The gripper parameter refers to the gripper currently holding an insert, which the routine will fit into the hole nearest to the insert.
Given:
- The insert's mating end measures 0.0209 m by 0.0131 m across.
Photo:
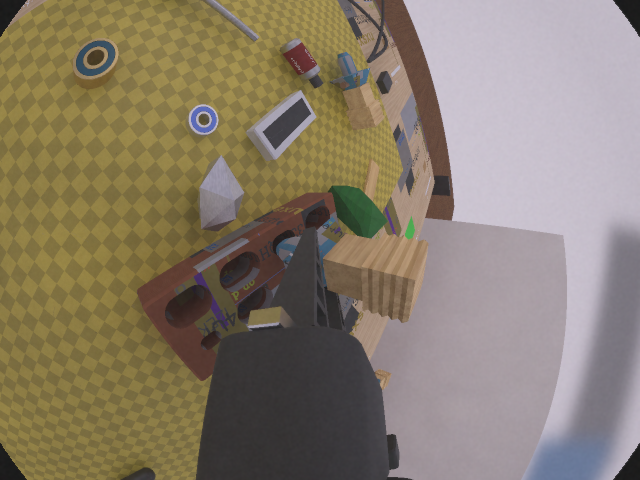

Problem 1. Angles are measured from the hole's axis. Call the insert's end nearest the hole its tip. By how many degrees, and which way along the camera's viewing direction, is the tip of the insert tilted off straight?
7.8° toward the camera
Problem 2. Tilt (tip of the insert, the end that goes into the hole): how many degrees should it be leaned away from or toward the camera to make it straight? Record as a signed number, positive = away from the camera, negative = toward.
7.8°
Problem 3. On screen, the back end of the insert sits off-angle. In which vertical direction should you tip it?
Up
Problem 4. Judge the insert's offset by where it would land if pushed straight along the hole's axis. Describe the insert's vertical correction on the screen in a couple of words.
Move it up
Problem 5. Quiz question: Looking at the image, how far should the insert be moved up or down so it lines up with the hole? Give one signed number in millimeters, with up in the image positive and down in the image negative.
+3.3 mm
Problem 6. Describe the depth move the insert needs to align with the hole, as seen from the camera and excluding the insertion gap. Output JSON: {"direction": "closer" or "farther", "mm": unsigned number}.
{"direction": "farther", "mm": 1.4}
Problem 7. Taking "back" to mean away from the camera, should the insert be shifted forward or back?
back
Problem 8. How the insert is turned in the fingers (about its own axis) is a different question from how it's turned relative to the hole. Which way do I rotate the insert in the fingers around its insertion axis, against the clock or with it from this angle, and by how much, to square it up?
Against the clock, 12.4°
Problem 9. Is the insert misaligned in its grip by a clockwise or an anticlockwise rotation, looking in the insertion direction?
Clockwise
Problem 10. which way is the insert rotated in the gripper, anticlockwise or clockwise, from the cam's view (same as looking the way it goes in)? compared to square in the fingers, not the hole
clockwise
